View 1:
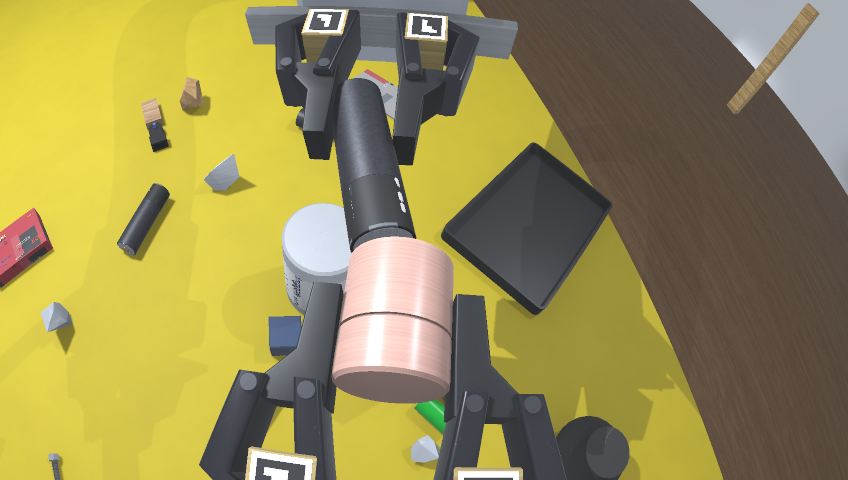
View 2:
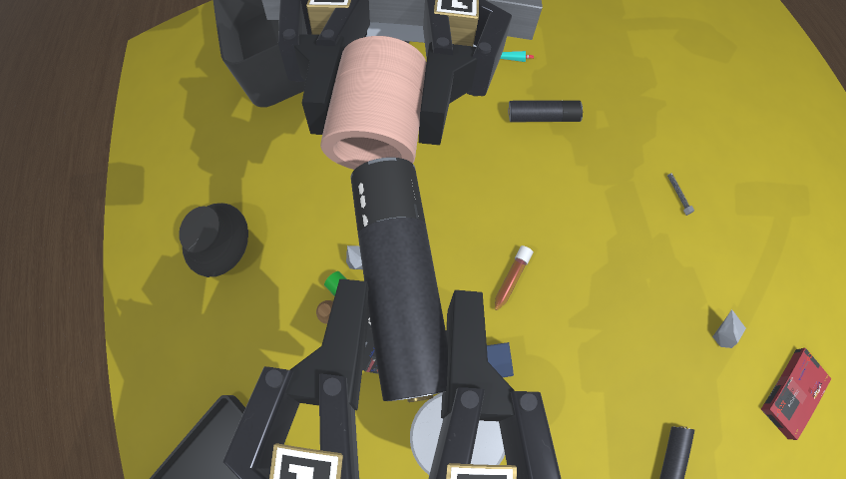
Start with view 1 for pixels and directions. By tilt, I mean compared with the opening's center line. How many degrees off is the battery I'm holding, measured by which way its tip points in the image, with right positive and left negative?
16.1°

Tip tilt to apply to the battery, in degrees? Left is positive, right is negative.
+16.1°

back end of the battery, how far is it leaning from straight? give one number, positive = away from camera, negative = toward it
-2.8°

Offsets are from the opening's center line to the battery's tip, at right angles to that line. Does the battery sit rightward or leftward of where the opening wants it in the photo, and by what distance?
Leftward, 6 mm

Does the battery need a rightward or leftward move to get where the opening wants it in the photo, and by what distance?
Rightward, 6 mm

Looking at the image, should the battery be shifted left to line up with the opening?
No
